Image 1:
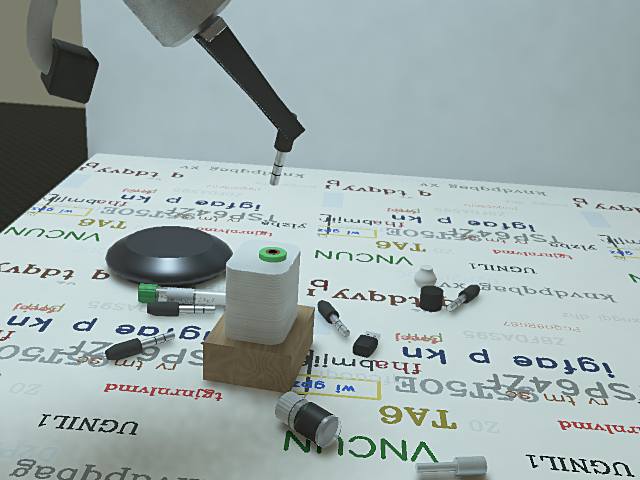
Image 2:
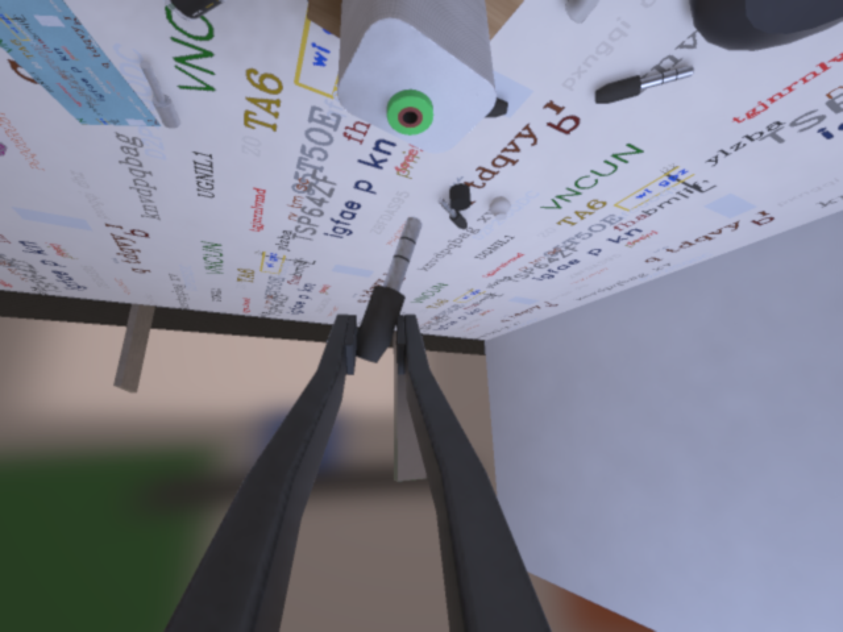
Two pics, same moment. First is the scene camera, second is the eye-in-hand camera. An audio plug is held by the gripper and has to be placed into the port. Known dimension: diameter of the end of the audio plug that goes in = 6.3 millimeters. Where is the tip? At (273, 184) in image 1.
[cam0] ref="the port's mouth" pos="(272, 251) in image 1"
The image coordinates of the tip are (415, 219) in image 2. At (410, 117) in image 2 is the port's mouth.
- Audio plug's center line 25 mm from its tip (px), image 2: (394, 280)
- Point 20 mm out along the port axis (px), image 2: (411, 156)
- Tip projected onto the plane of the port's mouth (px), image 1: (270, 251)
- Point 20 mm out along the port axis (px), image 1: (274, 225)
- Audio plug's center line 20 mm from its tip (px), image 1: (279, 160)

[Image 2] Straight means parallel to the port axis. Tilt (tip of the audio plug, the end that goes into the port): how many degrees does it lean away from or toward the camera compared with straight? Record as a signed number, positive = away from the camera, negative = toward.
-4°

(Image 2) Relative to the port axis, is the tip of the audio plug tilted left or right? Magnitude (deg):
19 deg right

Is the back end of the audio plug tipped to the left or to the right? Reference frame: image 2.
left

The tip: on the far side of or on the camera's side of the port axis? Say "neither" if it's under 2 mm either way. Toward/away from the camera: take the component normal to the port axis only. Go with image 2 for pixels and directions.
neither
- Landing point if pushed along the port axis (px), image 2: (412, 115)

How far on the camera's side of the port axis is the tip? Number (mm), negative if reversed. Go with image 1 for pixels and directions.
-0.6
